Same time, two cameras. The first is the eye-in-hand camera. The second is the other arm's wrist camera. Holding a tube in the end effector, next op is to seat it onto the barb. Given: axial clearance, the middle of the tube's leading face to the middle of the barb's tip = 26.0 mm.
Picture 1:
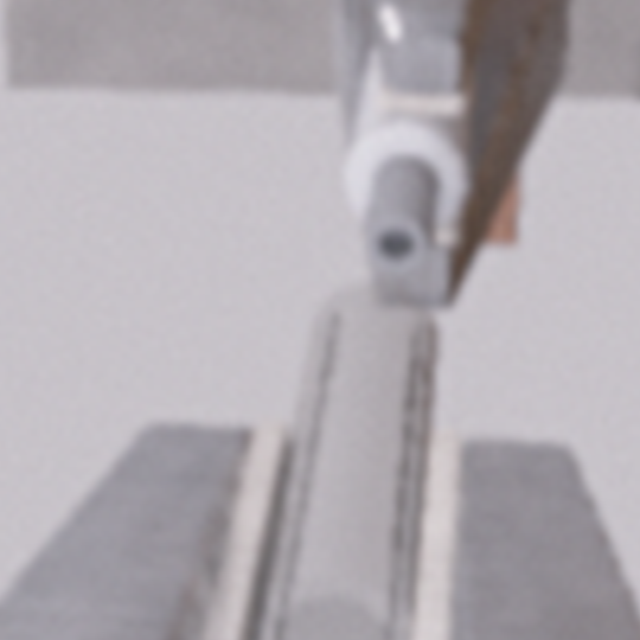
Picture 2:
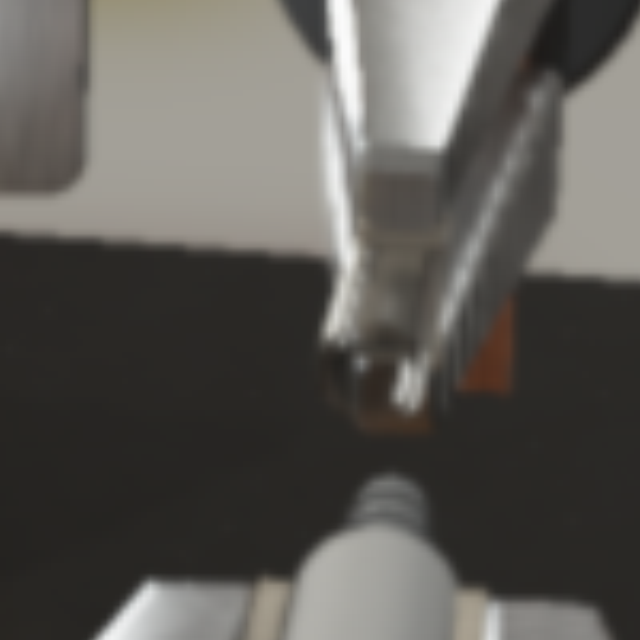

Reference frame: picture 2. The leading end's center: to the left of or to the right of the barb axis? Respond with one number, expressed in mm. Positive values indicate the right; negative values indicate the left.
-4
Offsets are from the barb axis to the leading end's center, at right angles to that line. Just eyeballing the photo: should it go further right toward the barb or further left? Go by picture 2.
It should go further right.
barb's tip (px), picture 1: (397, 244)
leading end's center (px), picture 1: (375, 336)
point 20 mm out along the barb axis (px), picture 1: (382, 345)
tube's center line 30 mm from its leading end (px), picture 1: (346, 550)
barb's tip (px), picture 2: (392, 508)
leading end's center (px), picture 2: (371, 373)
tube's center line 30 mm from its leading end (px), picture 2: (399, 261)
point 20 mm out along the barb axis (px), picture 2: (409, 405)
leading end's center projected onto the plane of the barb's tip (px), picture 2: (344, 502)
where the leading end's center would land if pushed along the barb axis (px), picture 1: (394, 206)
